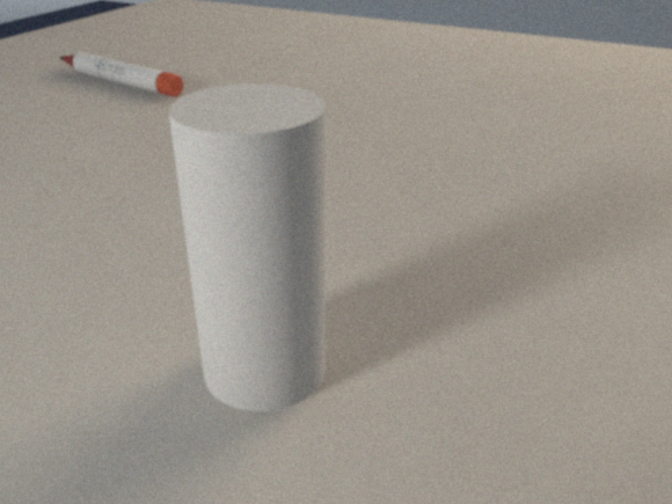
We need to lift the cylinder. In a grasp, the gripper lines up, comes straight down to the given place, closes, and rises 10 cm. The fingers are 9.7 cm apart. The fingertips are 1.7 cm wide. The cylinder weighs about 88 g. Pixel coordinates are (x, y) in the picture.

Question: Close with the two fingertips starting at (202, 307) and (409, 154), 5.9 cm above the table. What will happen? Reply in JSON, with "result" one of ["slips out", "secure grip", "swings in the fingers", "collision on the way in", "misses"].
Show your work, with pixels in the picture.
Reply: Way in: clear.
The fingers overlap it by 2.5 cm from their tips.
They meet a corner or a slope.
That's too steep for friction to hold.
Answer: {"result": "slips out"}
